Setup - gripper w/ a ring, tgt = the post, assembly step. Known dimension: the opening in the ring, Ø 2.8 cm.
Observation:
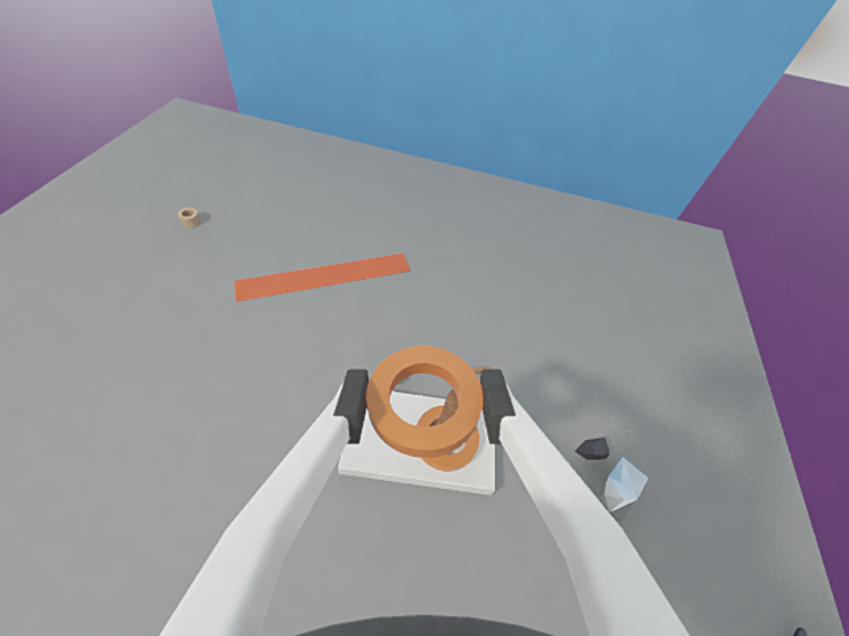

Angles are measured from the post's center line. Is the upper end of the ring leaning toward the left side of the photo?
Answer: Yes
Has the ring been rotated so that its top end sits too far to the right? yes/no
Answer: no
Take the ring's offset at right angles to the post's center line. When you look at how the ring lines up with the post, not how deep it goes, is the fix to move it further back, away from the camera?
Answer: Yes
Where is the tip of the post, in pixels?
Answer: [460, 400]
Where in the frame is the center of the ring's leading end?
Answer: [424, 403]
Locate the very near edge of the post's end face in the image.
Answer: [456, 413]
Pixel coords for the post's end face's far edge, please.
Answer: [463, 388]
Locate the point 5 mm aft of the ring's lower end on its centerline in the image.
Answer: [424, 397]
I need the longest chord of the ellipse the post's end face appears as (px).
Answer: 29 px
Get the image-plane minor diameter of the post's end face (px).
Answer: 25 px
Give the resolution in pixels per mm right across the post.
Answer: 1.7
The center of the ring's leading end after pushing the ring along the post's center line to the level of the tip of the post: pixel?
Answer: [410, 460]
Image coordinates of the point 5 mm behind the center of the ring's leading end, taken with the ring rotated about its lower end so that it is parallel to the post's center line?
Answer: [425, 397]
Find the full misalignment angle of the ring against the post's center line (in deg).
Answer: 4 degrees
